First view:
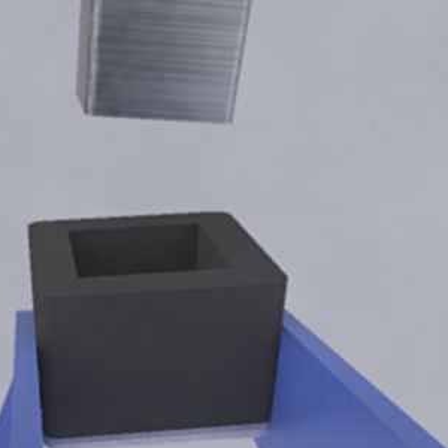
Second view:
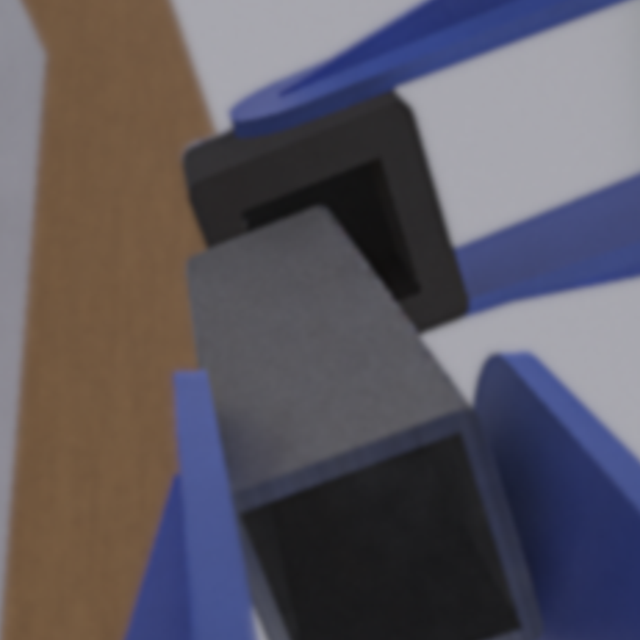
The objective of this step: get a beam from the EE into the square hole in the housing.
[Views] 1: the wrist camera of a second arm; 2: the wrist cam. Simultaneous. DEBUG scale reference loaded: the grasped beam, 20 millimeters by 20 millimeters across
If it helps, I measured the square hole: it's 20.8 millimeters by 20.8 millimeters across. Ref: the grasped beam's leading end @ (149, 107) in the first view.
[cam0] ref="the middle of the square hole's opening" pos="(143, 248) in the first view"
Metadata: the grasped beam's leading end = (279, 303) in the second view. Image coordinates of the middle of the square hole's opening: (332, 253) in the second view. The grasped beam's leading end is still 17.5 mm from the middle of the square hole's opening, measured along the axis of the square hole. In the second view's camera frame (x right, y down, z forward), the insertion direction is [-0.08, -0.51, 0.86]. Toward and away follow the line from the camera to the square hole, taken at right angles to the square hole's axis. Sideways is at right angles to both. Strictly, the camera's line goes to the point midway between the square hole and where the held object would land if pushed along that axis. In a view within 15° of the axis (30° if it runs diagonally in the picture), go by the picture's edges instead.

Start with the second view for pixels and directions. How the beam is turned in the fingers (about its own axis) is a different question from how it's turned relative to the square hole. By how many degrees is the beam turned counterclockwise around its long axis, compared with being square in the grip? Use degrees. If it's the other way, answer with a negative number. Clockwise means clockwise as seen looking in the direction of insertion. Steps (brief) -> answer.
Across its leading end, its midline runs from (209, 330) to (350, 276)
Square in the fingers, that would run from (204, 307) to (354, 299)
So it's rolled about 18° counterclockwise
Answer: 18

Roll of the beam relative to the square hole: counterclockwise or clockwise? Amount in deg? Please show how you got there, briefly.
Across its leading end, its midline runs from (209, 330) to (350, 276)
Matched to the square hole, that would run from (209, 331) to (350, 275)
So it's rolled about 0°
Answer: 0°

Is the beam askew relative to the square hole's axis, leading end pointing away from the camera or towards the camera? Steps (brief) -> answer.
Leading end at (279, 303)
50 mm back along its center line: (324, 418)
If it were straight, that would be at (331, 464)
The difference has a component of 44.1 px towards the camera
At about 9.09 px/mm, that's 44.1 / 9.09 = 4.9 mm
Its back end leans asin(4.9 / 50) = 6° that way, so its leading end points away from the camera
Answer: away
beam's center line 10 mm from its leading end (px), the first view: (157, 27)
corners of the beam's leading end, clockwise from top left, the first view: (74, 91), (202, 99), (234, 124), (85, 115)
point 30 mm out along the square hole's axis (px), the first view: (146, 9)
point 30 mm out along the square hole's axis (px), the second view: (366, 323)
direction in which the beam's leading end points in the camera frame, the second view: [-0.06, -0.43, 0.90]
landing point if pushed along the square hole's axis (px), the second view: (266, 264)
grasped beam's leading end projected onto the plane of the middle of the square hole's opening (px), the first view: (147, 228)
